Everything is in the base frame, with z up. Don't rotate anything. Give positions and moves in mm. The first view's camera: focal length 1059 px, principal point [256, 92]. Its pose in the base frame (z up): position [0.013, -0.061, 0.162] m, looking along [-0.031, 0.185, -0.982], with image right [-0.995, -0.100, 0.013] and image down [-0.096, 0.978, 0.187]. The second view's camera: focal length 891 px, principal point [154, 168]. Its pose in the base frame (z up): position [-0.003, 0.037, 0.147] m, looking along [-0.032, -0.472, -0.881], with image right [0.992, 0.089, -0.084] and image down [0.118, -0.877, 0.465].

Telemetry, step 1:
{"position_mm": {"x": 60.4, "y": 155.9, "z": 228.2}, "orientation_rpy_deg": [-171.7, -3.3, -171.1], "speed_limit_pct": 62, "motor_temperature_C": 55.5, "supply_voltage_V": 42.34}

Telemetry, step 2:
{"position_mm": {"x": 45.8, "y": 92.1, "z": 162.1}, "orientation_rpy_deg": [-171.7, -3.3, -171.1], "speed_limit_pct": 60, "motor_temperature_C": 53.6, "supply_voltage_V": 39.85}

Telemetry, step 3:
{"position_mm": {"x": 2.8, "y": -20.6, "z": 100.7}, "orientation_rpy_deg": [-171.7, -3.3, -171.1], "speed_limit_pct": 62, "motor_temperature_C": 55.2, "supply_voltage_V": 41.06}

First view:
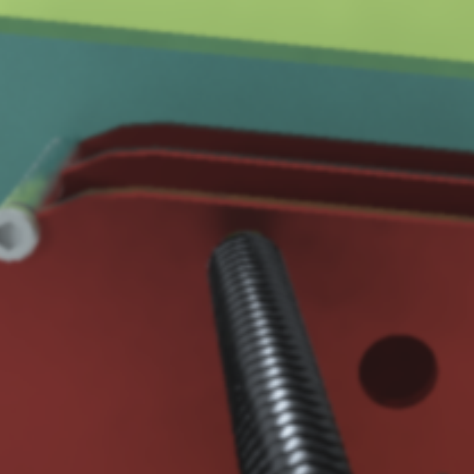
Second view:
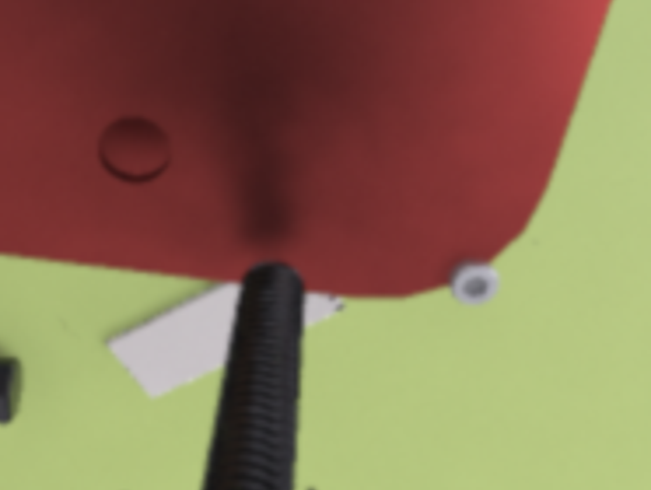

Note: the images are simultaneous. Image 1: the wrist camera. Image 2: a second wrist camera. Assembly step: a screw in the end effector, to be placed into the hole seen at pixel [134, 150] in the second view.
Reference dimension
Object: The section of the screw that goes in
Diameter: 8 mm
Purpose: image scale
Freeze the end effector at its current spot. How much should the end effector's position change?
{"x": 0.0, "y": 0.0, "z": 0.0}
